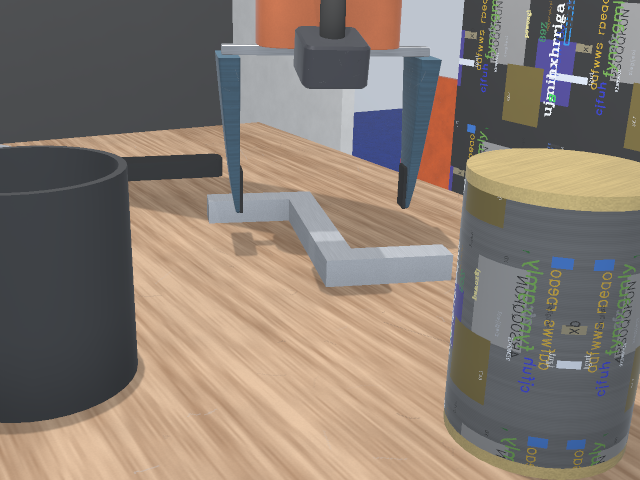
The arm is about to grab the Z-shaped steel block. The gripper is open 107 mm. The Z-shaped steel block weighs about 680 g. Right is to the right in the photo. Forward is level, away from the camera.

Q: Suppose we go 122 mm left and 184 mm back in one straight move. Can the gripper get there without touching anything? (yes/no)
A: no
